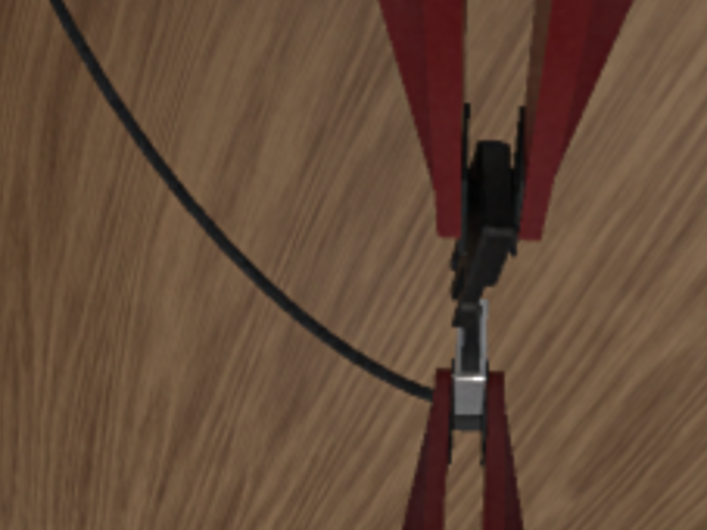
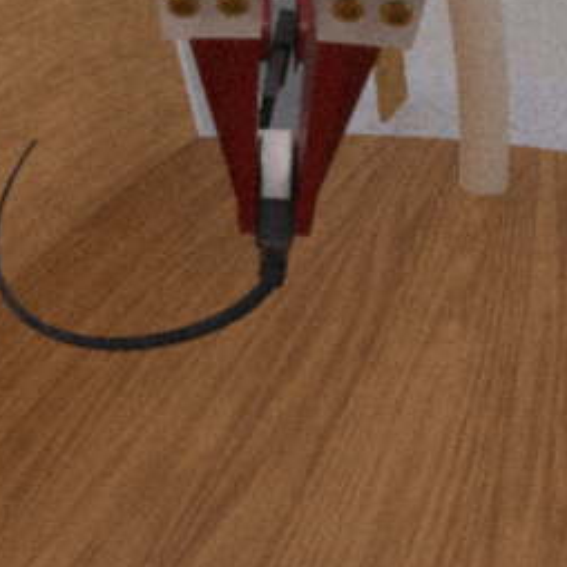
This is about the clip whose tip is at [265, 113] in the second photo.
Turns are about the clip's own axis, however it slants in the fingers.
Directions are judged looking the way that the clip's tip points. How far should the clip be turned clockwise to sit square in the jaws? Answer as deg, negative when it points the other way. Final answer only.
4
